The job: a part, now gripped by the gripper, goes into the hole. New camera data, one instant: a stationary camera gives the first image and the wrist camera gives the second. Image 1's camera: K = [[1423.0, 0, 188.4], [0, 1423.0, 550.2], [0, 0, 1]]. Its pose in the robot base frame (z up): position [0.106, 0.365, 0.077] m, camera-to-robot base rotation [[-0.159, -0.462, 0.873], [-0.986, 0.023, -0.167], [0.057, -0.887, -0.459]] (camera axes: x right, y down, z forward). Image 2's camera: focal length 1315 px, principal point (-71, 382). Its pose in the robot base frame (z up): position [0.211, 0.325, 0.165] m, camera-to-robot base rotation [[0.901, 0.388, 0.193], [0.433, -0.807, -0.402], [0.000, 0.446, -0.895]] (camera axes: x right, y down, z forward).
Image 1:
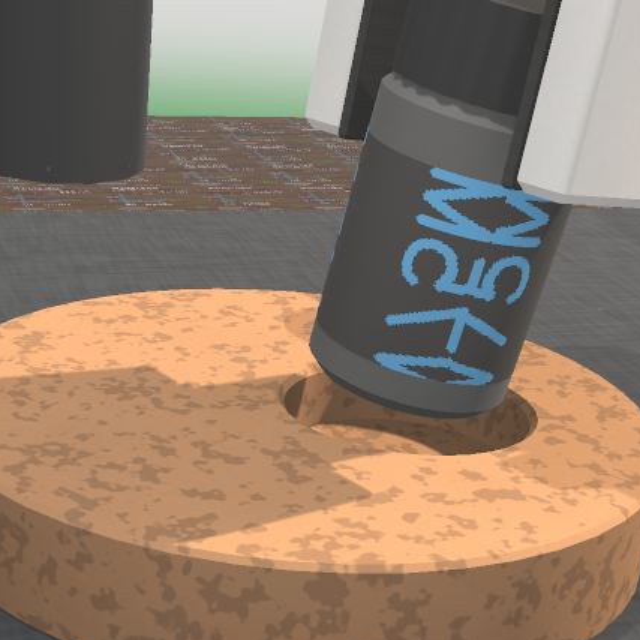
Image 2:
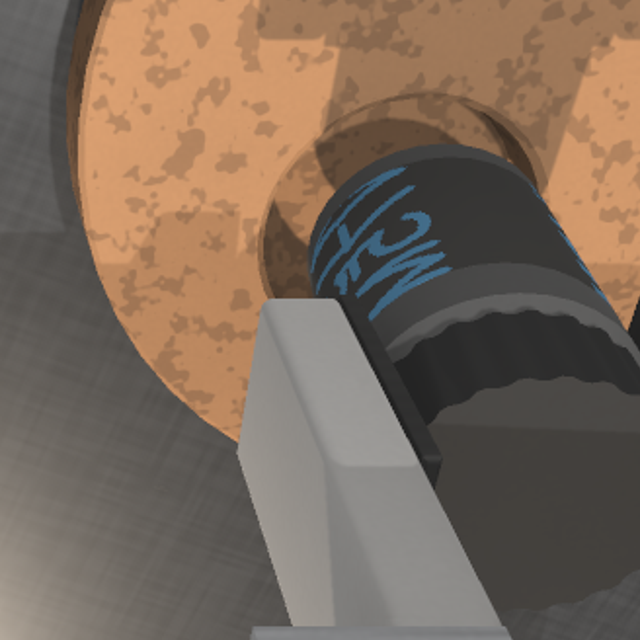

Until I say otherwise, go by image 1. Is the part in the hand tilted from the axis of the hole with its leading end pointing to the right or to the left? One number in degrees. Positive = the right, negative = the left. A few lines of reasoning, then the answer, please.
Leading end at (402, 379)
50 mm back along its center line: (513, 28)
If it were straight, that would be at (451, 17)
The difference has a component of 63.5 px to the right
At about 7.81 px/mm, that's 63.5 / 7.81 = 8.1 mm
Its back end leans asin(8.1 / 50) = 9° that way, so its leading end points to the left
Final answer: -9

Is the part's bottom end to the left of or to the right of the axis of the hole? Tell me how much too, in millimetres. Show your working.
Leading end at (402, 379), hole at (406, 403)
Gap along the axis ≈ 3.2 mm
Pushed straight in, it lands at (399, 399)
Its miss has a component of 7.5 px to the left
Scale that way ≈ 6.87 px/mm
Offset = 7.5 / 6.87 = 1.1 mm
Final answer: 1.1 mm left
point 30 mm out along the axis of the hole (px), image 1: (434, 198)
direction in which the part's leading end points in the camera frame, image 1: [-0.21, 0.85, 0.48]
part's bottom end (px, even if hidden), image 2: (422, 244)
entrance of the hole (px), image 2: (402, 236)
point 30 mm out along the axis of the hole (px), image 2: (490, 330)
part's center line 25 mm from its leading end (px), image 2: (465, 344)
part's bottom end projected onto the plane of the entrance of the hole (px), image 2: (414, 236)
